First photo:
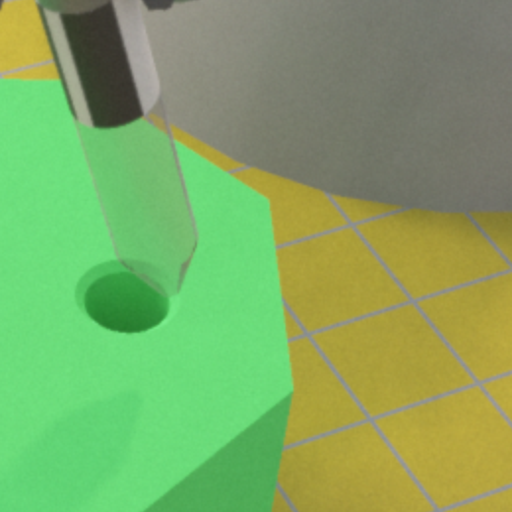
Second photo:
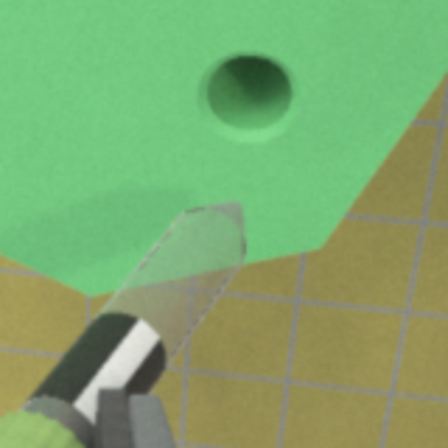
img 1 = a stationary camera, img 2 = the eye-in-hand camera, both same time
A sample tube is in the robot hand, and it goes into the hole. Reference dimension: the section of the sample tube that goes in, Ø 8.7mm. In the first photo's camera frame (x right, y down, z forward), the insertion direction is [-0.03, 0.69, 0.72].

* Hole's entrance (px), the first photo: [127, 295]
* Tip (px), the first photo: [170, 289]
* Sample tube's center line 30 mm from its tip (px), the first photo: [111, 87]
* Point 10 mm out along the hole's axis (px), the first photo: [133, 229]
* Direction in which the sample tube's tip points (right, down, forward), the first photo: [0.24, 0.61, 0.76]
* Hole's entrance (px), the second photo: [248, 98]
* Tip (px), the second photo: [234, 208]
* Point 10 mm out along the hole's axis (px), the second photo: [240, 143]
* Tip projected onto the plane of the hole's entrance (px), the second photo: [242, 165]
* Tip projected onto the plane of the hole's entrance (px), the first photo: [163, 349]
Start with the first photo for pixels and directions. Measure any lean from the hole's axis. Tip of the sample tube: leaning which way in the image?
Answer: Right
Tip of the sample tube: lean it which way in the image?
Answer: Left
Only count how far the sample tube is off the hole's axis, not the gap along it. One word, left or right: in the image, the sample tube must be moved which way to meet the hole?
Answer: left
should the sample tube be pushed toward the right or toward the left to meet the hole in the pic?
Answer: toward the left
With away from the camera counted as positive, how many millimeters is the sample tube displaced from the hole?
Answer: -7.6 mm
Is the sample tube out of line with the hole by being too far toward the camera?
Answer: Yes
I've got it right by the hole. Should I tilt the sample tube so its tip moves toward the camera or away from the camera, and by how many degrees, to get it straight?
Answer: Tip toward the camera, 7°
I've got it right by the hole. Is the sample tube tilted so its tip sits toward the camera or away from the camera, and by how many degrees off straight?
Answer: Tip away from the camera, 7°
